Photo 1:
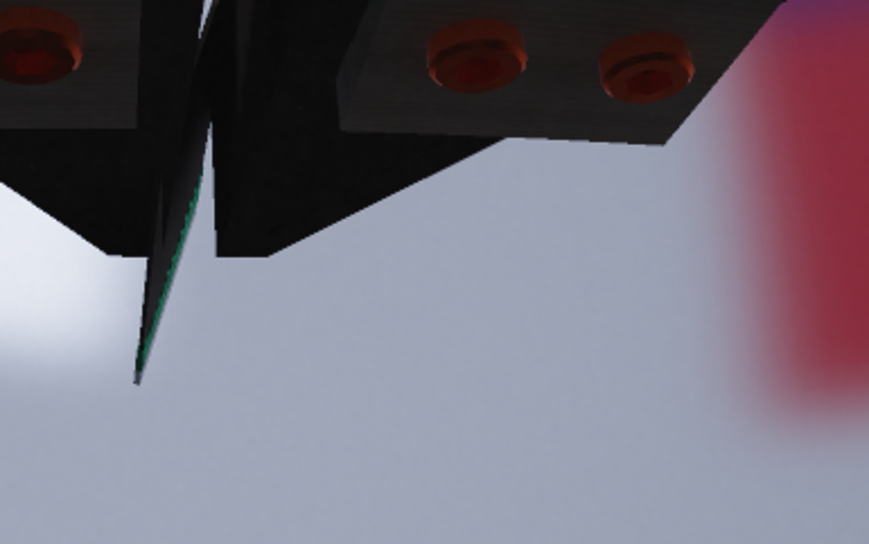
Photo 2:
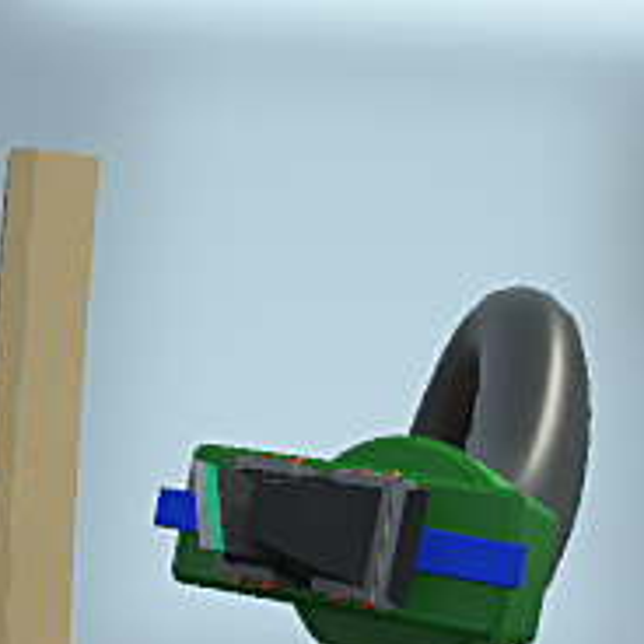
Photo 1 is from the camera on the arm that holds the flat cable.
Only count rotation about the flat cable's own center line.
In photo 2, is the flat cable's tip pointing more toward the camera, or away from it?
Toward

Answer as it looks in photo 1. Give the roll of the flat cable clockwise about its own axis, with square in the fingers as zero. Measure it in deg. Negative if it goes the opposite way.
18
